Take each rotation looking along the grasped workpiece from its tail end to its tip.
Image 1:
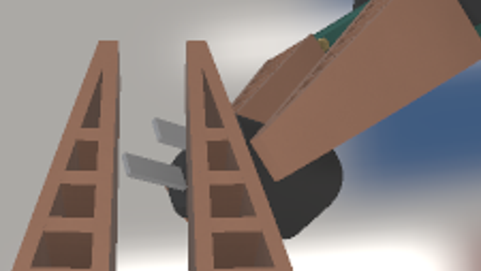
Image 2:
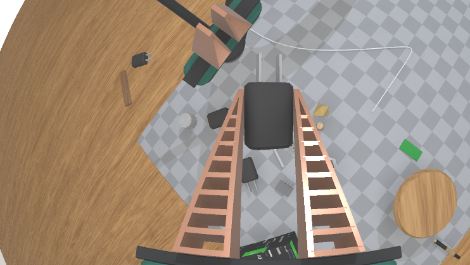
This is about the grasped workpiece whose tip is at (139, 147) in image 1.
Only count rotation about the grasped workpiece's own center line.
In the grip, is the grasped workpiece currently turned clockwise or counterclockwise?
Clockwise
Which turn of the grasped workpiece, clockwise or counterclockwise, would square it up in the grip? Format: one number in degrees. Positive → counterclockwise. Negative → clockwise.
19
